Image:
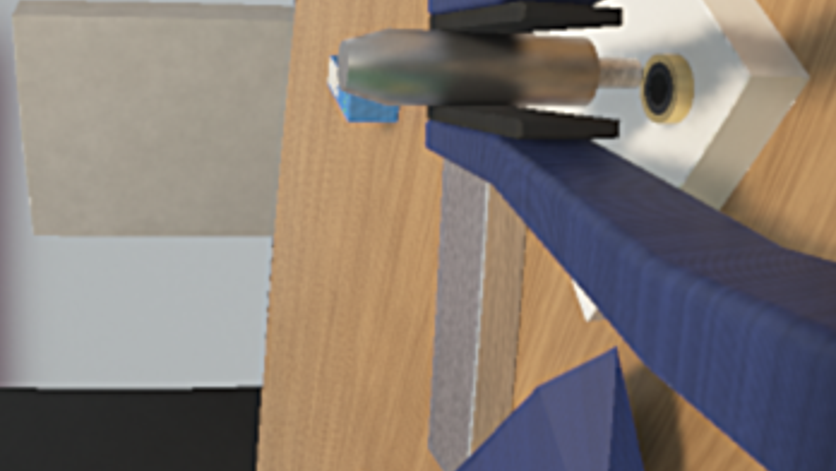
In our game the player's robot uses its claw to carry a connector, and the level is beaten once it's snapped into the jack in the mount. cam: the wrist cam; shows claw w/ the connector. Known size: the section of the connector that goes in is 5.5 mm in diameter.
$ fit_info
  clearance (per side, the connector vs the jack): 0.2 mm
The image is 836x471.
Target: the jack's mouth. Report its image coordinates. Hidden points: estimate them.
x=658, y=88
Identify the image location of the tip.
x=637, y=73
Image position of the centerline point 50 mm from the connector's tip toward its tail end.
x=353, y=65
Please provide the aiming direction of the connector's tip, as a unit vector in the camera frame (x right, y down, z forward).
[0.97, 0.01, 0.26]
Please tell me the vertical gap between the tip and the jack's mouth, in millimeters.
3.3 mm
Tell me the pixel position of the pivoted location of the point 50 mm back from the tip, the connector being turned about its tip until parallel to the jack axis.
x=353, y=66
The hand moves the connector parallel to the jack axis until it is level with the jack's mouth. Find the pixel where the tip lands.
x=653, y=74
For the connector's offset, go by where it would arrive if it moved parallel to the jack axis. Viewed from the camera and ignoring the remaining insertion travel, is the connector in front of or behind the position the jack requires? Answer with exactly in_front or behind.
behind
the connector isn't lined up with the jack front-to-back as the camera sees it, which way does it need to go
forward, toward the camera
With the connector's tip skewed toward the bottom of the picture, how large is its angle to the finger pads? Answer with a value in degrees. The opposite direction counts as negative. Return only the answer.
0
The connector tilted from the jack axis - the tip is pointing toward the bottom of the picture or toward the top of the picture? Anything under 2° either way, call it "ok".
ok
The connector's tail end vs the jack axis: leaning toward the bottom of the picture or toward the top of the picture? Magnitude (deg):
0°
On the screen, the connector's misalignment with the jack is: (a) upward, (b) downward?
(a) upward
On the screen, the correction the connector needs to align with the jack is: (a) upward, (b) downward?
(b) downward
